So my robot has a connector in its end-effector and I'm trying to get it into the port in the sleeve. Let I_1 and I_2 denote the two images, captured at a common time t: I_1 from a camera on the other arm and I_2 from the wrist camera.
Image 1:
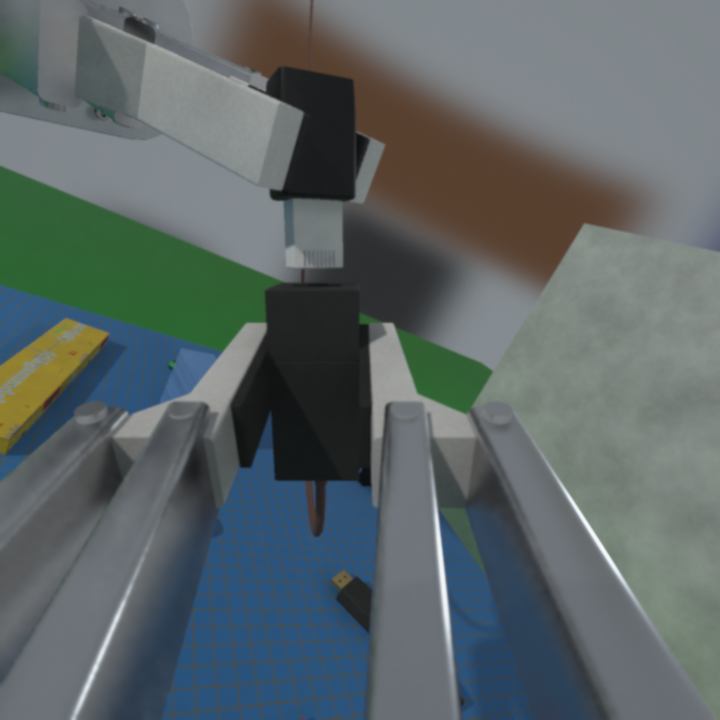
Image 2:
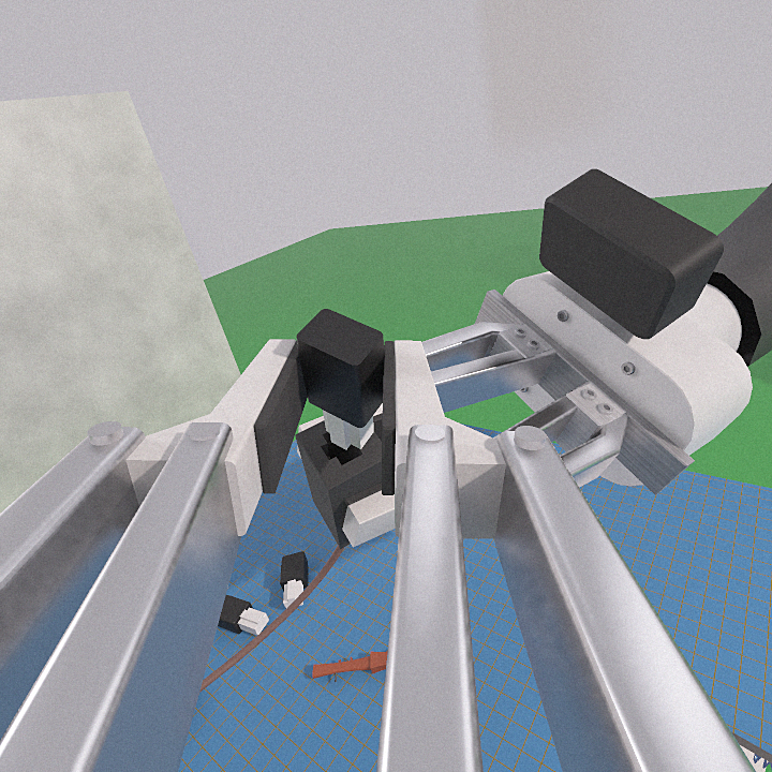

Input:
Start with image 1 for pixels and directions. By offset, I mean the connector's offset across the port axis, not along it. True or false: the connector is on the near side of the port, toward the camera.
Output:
True
